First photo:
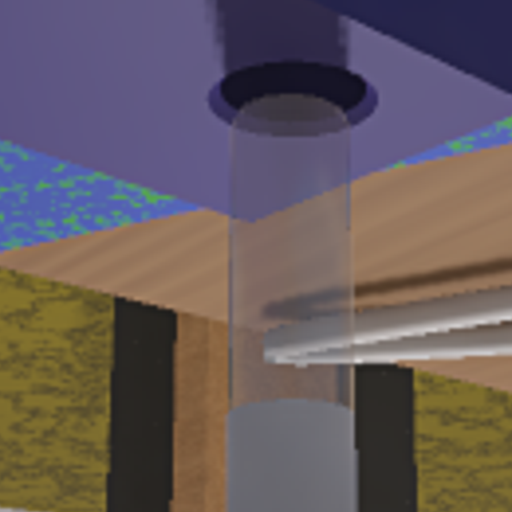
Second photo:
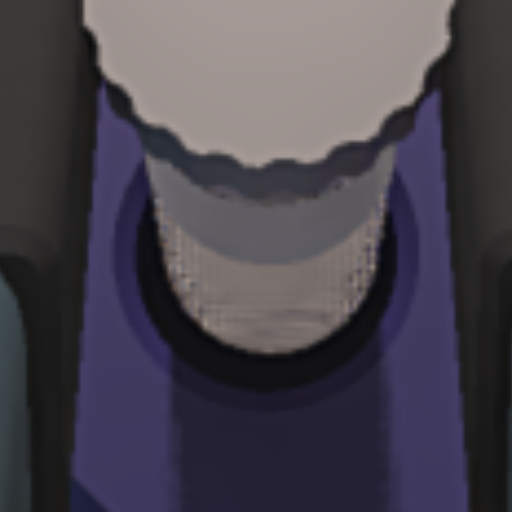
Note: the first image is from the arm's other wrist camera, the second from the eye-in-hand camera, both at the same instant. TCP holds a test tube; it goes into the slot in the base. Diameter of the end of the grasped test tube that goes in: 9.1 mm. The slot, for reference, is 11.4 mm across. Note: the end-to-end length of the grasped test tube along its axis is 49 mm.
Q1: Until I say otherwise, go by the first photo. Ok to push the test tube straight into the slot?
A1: Yes. It's lined up and straight, so guide it straight in.
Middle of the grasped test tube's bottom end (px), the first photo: (290, 118)
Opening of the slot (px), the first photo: (293, 101)
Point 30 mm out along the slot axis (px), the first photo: (293, 480)
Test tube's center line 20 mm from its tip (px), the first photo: (290, 365)
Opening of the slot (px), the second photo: (266, 250)
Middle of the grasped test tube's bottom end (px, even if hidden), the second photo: (270, 243)
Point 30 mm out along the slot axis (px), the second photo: (265, 108)
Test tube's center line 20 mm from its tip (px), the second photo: (270, 154)
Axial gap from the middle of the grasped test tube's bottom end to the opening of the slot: 1.4 mm
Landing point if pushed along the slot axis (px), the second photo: (270, 249)
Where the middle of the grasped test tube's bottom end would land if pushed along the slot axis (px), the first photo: (290, 101)
